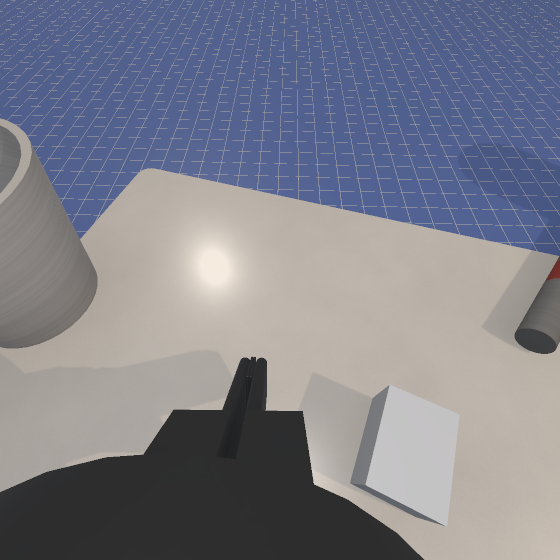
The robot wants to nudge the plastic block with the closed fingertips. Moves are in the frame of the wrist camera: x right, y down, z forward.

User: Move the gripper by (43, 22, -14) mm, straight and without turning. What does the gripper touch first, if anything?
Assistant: The plastic block
